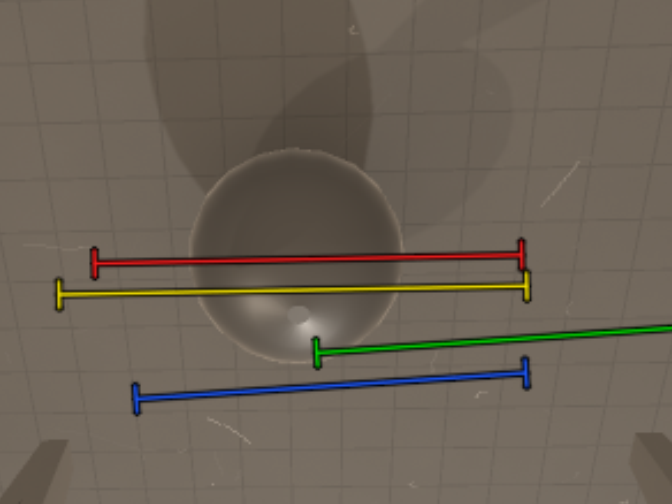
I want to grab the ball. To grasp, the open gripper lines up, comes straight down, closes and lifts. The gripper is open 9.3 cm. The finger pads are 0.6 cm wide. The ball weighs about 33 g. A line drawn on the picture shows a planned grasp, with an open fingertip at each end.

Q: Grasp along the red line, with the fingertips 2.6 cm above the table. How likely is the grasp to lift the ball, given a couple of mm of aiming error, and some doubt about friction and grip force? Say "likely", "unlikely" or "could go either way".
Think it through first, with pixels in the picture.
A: Open fingertips: [94, 263] and [521, 255]
Way in: clear.
The fingers overlap it by 2.1 cm from their tips.
Width at the pads: 4.6 cm
Once gripped, the pads press on it about 10° from head-on.
Weight: about 33 g
Center of mass: [295, 254], 0.1 cm horizontally from the middle of where it's gripped
The pads can hold that.
Answer: likely
